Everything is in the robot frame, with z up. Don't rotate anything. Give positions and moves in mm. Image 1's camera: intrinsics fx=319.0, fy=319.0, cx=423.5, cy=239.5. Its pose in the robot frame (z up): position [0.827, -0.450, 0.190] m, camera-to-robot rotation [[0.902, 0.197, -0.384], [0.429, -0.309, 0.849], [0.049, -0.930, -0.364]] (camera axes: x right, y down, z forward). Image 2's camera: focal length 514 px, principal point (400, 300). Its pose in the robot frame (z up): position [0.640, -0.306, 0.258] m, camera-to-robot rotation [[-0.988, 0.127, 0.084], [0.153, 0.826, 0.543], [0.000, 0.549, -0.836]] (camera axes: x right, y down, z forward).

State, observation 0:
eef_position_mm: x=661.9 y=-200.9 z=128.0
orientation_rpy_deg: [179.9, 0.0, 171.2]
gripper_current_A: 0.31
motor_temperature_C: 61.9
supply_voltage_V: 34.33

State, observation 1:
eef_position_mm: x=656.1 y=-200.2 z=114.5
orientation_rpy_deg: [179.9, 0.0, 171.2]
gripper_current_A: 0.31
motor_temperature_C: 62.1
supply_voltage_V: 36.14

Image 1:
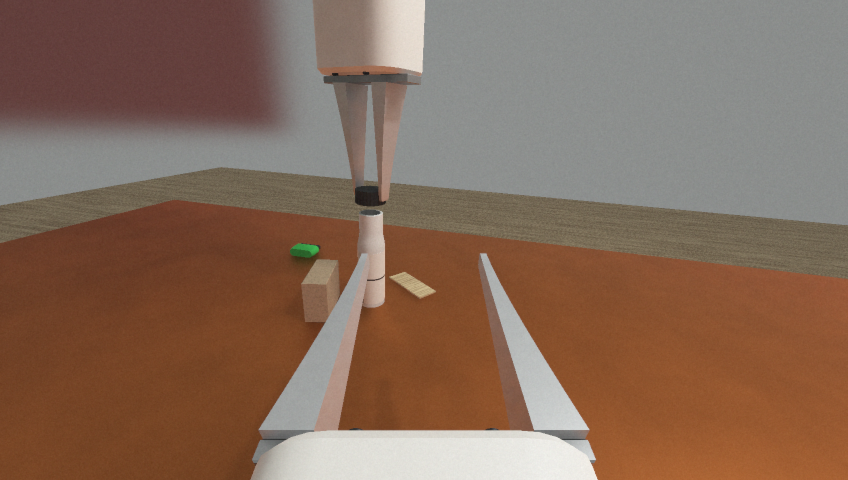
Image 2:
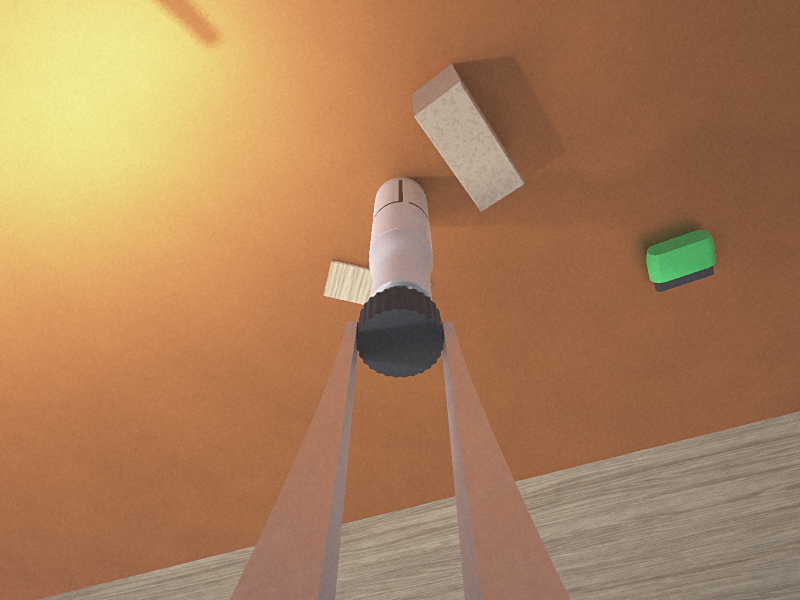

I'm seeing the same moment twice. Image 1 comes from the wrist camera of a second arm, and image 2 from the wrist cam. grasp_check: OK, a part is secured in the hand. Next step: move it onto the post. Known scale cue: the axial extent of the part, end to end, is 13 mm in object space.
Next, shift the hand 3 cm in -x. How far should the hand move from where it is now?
x=-30.0 y=0.0 z=0.0

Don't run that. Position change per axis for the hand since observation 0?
x=-5.8 y=0.7 z=-13.5

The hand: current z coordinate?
114.5 mm

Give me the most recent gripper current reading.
0.31 A
